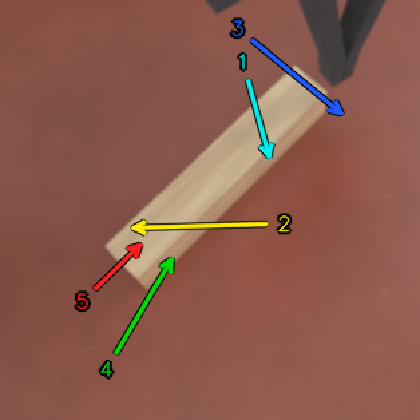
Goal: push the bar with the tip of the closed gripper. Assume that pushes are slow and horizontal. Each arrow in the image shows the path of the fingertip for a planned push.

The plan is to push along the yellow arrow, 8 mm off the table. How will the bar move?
It slides, and turns clockwise by about 20° (seen from above).
